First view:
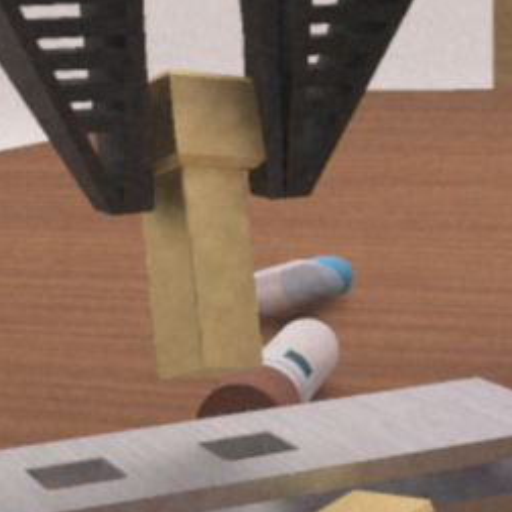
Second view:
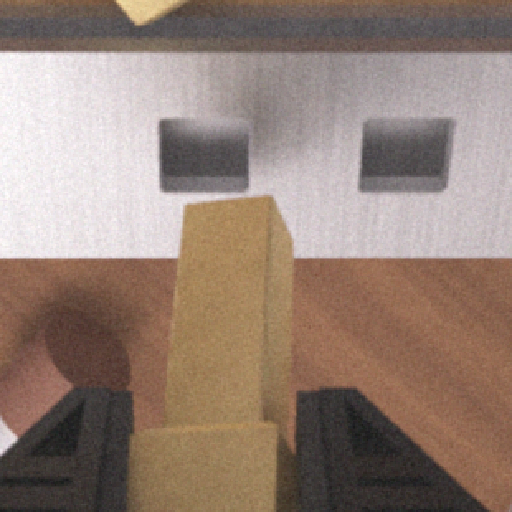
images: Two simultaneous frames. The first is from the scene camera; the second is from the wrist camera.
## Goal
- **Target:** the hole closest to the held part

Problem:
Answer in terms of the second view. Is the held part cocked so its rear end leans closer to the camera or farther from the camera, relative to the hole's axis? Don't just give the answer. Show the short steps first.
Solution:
If it were straight, the held part would be seen about 39° from end-on
It's seen about 57° from end-on
Its rear end leans 57 - 39 = 18° farther from the camera, so its tip points closer to the camera
Final answer: Farther
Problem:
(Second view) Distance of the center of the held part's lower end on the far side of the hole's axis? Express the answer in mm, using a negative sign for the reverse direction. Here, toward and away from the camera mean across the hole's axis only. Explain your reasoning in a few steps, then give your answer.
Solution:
The second view: tip at (239, 223), hole at (204, 156)
The first view: tip at (211, 373), hole at (247, 445)
Let g be the gap along the axis, d the offset away from the second view's camera, and s the offset to the right in the second view
s ≈ 4.0 mm
In the second view it looks 7.5 mm out along the axis: 0.59 g + 0.81 d - 0.02 s = 7.5
In the first view it looks 9.9 mm out along the axis: 0.96 g + 0.25 d - 0.11 s = 9.9
Solving: g = 10.3 mm, d = 1.9 mm
Final answer: 1.9
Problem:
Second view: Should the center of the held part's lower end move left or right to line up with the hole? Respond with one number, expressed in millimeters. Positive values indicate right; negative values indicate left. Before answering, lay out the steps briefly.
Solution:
Tip at (239, 223), hole at (204, 156)
Gap along the axis ≈ 10.2 mm
Pushed straight in, it lands at (238, 169)
Its miss has a component of 33.4 px right
Scale that way ≈ 8.33 px/mm
Offset = 33.4 / 8.33 = 4.0 mm
Final answer: -4.0
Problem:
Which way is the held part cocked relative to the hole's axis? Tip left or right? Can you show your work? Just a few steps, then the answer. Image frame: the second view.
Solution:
Tip at (239, 223)
30 mm back along its center line: (223, 481)
If it were straight, that would be at (245, 427)
The difference has a component of 21.7 px left
At about 10.46 px/mm, that's 21.7 / 10.46 = 2.1 mm
Its rear end leans asin(2.1 / 30) = 4° that way, so its tip points right
Final answer: Right
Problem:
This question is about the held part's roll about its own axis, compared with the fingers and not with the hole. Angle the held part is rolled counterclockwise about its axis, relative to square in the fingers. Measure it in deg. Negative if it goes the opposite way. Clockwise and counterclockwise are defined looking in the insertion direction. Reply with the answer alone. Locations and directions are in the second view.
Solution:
17
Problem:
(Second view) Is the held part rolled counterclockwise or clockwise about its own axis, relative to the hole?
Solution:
Counterclockwise
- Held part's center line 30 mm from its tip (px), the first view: (188, 153)
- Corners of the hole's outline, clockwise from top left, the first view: (195, 441), (267, 430), (301, 448), (226, 461)
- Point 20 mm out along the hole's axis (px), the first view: (241, 300)
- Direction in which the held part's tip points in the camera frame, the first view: [0.11, 0.99, -0.09]
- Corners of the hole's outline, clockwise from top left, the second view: (158, 119), (250, 119), (249, 192), (160, 192)
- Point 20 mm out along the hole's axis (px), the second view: (203, 267)
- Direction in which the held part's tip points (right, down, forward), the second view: [0.07, -0.77, 0.63]
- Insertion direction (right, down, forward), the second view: [0.00, -0.54, 0.84]
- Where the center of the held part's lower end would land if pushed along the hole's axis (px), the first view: (214, 446)
